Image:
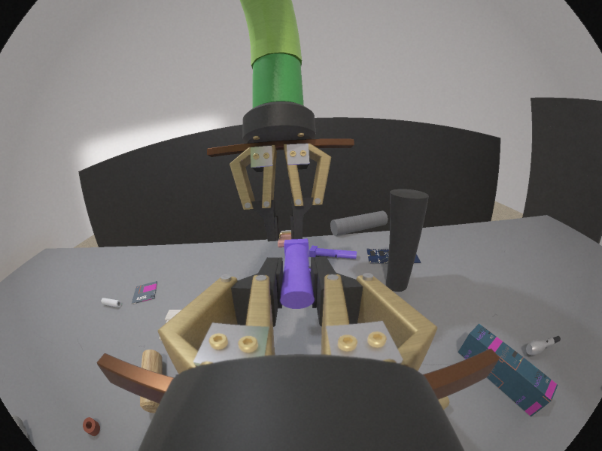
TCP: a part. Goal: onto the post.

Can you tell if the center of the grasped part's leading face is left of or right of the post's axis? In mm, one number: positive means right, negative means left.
8.8
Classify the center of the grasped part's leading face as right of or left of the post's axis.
Right
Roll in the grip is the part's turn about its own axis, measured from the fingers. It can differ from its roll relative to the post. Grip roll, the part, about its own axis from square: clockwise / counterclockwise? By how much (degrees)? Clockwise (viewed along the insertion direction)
Counterclockwise, 3°
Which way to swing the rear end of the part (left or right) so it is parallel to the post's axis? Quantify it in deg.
Right, 1°
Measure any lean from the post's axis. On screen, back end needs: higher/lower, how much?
Higher, 12°
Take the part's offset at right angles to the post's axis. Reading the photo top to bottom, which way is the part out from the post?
Toward the bottom
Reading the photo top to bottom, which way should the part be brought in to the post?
Toward the top
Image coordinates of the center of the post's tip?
(284, 244)
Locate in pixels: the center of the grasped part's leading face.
(296, 246)
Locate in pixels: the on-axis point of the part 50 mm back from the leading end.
(296, 278)
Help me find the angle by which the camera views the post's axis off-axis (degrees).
8°
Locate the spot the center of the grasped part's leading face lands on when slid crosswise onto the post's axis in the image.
(284, 244)
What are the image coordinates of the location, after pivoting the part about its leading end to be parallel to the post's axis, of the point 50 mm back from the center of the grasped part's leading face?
(299, 260)
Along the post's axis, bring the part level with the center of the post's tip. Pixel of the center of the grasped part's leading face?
(296, 246)
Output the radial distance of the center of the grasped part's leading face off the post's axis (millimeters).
9.0 mm
